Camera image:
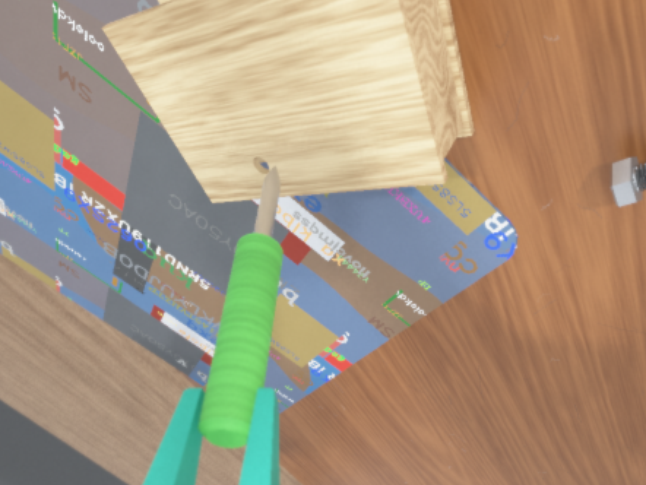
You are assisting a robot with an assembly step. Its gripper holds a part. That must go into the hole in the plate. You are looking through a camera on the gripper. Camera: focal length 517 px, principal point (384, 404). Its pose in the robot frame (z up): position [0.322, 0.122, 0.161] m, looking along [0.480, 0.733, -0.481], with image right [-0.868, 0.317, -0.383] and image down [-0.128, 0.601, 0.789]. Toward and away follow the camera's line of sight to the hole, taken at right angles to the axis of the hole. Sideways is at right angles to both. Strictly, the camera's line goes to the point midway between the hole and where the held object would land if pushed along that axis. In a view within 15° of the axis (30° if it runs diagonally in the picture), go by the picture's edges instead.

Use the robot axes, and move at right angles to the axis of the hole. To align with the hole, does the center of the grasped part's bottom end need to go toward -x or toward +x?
+x
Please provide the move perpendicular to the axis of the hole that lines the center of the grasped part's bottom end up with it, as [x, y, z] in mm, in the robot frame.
[8.3, 0.6, 0.0]
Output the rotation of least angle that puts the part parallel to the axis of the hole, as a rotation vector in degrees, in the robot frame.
[8, 21, 0]
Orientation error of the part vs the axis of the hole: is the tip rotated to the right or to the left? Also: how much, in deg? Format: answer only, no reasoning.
17° left
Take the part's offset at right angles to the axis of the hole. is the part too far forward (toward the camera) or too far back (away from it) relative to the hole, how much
too far forward, 8 mm
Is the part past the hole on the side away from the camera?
No
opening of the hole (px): (261, 165)
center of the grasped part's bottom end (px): (275, 166)
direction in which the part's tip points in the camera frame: [0.00, -0.85, 0.52]
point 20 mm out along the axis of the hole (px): (230, 201)
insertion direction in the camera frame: [0.38, -0.79, 0.48]
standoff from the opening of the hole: 3 mm
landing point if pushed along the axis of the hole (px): (279, 161)
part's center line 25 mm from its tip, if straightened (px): (235, 213)
